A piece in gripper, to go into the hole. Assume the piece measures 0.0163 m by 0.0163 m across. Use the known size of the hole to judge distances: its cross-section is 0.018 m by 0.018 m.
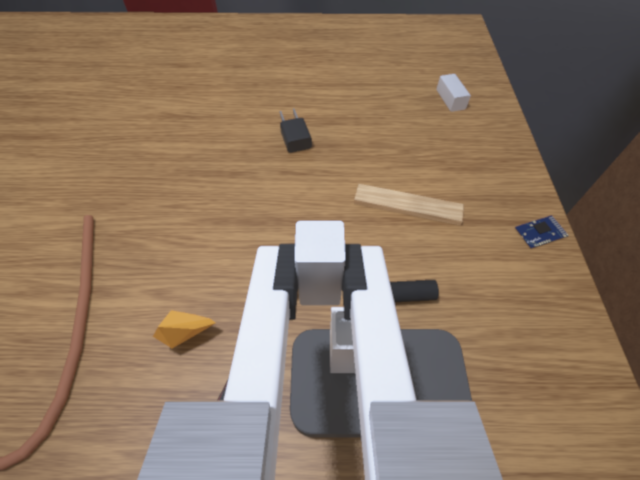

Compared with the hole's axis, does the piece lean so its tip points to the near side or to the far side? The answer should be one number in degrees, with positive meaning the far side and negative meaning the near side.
0
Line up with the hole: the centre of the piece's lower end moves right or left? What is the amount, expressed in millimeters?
right, 16.8 mm
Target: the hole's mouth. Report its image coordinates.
(353, 327)
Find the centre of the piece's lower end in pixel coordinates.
(320, 286)
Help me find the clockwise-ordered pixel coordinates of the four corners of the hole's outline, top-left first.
(335, 311), (370, 311), (372, 345), (336, 345)
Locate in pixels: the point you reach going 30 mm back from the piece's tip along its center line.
(319, 248)
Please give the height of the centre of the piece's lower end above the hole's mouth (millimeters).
43.2 mm
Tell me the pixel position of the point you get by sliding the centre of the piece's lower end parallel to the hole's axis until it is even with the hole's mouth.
(320, 325)
